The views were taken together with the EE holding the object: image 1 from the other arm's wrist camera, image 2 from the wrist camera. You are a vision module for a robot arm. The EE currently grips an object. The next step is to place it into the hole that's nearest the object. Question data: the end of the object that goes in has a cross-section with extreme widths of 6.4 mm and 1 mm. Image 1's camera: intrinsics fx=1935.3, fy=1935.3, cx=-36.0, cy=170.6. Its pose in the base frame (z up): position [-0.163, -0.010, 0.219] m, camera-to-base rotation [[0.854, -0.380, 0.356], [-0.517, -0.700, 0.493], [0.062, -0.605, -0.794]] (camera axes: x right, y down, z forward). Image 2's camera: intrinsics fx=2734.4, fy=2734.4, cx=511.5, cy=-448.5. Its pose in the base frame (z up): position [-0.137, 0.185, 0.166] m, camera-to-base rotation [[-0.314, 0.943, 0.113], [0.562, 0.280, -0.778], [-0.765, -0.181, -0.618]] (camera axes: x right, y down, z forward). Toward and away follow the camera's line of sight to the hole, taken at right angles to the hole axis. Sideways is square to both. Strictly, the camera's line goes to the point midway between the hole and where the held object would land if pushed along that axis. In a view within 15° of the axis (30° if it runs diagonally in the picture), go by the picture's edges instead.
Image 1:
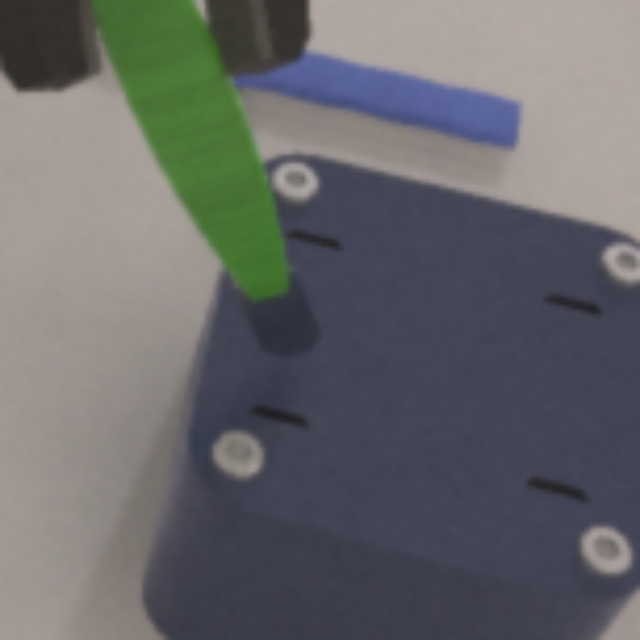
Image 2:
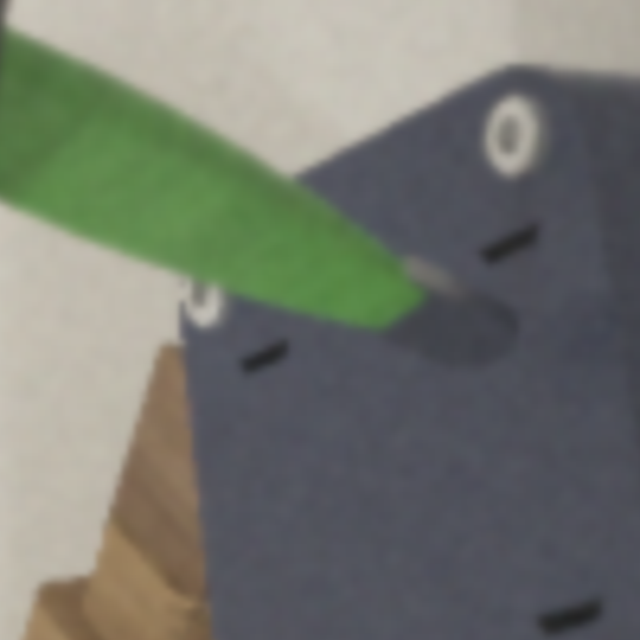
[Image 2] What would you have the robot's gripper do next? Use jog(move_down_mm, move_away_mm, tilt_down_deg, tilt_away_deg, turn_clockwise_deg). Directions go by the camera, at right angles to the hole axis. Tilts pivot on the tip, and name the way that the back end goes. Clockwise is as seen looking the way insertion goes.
jog(-7.0, 1.5, 13, 20, 20)
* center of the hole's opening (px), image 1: (279, 415)
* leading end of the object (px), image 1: (297, 353)
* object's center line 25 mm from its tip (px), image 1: (242, 230)
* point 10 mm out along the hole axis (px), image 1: (298, 365)
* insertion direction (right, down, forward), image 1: [-0.06, 0.60, 0.79]
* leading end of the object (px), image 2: (503, 354)
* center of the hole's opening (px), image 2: (509, 245)
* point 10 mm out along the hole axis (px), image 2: (391, 241)
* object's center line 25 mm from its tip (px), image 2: (297, 254)
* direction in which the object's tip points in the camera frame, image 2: [0.48, 0.45, 0.75]
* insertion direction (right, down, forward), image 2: [0.77, 0.18, 0.62]
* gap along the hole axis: 2 mm
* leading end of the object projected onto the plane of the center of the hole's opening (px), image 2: (523, 354)
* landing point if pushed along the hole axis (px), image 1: (294, 361)
